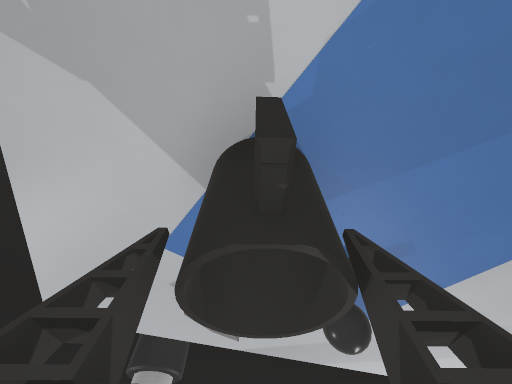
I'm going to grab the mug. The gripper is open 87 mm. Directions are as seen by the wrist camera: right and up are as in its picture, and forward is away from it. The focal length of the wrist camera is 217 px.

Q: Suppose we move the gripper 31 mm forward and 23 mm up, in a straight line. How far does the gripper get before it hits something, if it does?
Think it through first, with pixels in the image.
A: Path of the gripper's tip: (255, 231) to (256, 187)
Height above the table: 55 mm to 16 mm
After 31 mm, the body of the gripper hits the mug at (343, 302).
Answer: About 31 mm
